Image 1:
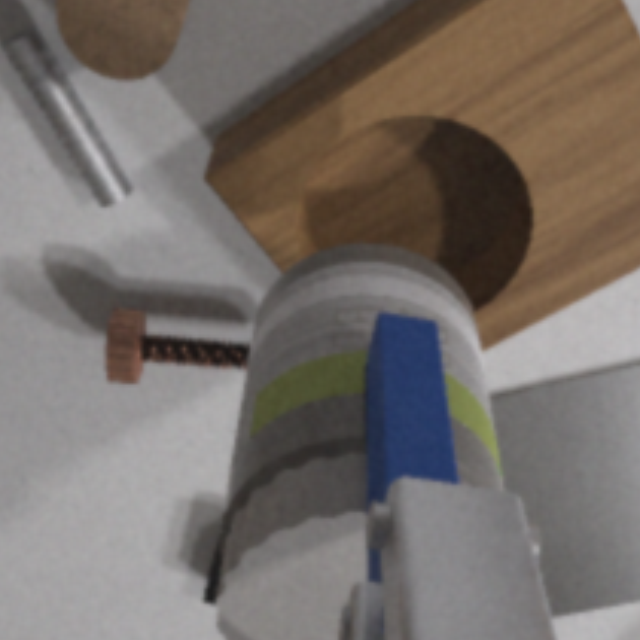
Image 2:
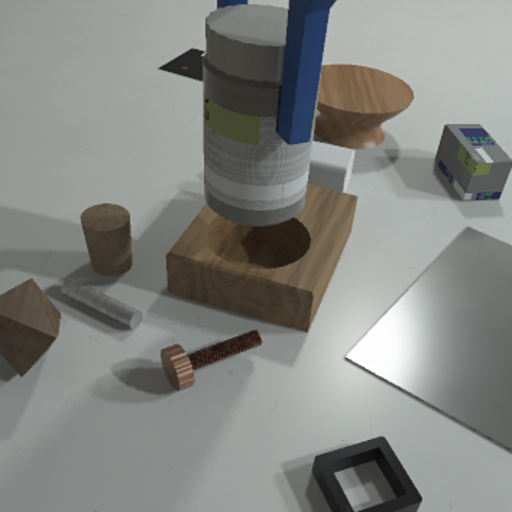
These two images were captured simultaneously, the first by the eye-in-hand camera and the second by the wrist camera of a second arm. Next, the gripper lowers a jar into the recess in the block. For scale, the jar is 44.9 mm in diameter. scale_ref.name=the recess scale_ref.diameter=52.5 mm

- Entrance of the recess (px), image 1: (414, 229)
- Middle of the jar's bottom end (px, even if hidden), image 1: (365, 336)
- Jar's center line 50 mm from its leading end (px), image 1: (365, 507)
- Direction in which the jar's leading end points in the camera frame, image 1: [0.00, -0.58, 0.82]
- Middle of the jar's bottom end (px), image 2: (254, 199)
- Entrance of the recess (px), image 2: (258, 235)
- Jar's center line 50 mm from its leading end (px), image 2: (261, 88)
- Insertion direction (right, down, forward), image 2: [-0.09, 0.70, 0.71]
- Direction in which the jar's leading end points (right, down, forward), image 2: [-0.09, 0.70, 0.71]
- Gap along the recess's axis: 29.3 mm
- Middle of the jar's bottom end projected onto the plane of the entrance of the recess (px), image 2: (251, 252)
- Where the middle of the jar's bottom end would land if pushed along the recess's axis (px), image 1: (365, 264)

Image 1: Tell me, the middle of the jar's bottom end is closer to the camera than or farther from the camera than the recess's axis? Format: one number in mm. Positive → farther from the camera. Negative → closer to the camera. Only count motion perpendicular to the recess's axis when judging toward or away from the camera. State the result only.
8.5

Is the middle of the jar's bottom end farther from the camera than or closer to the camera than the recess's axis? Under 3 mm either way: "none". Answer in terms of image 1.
Farther

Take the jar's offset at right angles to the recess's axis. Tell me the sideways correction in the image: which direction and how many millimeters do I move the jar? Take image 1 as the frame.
Right, 11.3 mm

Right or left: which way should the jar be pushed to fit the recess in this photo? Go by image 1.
It should be pushed to the right.

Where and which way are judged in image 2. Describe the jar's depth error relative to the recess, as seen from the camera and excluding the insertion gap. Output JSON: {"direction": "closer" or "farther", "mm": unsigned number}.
{"direction": "closer", "mm": 13.8}

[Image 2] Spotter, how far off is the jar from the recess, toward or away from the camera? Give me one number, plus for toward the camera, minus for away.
+13.8 mm
